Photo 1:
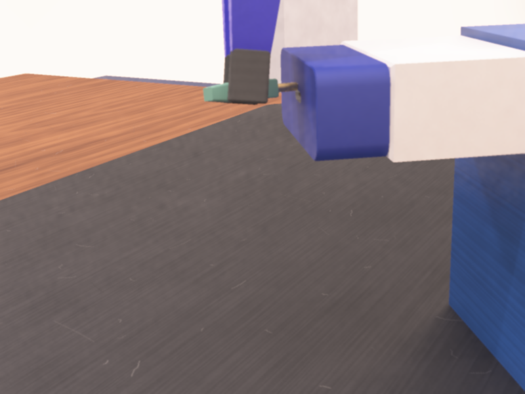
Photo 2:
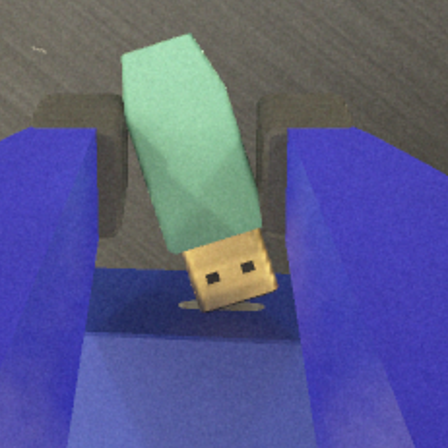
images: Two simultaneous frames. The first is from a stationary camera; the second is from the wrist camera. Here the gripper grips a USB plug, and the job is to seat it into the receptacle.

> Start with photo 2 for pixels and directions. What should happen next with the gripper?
Tilt the USB plug's tail end 17 deg to the right, pivoting on its tip. Turn it 11 deg clockwise, as seen from its tail end. Move the USB plug 2 mm to the left and 3 mm further from the camera. Then guide it straight in.
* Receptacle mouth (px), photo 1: [298, 95]
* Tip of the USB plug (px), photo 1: [292, 86]
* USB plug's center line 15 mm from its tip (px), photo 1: [246, 90]
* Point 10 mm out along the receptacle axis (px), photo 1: [265, 97]
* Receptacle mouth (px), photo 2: [221, 305]
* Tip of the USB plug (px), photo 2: [240, 300]
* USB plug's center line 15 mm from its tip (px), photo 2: [194, 160]
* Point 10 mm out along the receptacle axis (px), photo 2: [220, 211]
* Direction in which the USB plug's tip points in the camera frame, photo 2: [0.31, 0.94, 0.13]
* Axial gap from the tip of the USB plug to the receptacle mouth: 1 mm
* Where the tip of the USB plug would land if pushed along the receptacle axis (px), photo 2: [240, 312]
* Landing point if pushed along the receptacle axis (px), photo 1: [296, 86]

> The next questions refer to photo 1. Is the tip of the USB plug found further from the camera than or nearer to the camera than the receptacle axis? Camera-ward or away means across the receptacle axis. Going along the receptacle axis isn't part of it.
Further

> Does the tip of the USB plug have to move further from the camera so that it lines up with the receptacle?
No

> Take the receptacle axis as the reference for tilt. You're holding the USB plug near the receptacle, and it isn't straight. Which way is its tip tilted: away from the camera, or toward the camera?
away

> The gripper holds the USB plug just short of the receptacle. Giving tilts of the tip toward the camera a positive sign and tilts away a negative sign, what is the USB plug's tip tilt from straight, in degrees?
-17°
